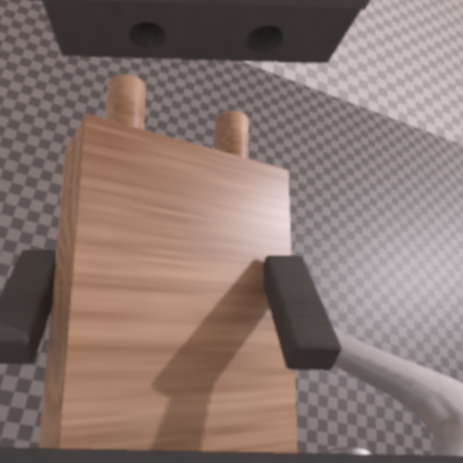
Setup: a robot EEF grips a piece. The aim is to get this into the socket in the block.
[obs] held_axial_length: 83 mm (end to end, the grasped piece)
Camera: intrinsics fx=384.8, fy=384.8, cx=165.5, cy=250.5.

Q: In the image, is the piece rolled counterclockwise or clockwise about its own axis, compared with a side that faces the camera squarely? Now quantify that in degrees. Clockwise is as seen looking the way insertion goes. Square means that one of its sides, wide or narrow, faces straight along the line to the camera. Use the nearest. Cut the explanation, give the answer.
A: Clockwise, 29 deg
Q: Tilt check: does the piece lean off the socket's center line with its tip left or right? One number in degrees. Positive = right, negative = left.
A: 0
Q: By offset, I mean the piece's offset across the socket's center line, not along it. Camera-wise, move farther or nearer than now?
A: Nearer
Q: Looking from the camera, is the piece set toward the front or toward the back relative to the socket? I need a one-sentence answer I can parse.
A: It is set toward the back.
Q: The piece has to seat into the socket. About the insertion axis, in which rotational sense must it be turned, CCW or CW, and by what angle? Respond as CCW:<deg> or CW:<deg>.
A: CCW:26
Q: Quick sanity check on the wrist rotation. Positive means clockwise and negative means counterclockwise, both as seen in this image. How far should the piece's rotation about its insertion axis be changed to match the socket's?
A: -26°
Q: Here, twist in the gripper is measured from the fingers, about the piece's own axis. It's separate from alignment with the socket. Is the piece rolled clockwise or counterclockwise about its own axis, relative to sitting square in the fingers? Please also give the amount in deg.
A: Clockwise, 26 deg
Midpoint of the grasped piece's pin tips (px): (182, 102)
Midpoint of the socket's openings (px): (206, 37)
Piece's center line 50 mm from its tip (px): (177, 303)
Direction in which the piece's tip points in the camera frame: [0.03, -0.98, 0.20]
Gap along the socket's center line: 17.5 mm
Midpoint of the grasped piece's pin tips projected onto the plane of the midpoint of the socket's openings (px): (183, 41)
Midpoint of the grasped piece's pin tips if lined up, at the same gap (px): (205, 99)
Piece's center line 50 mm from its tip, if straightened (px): (179, 303)
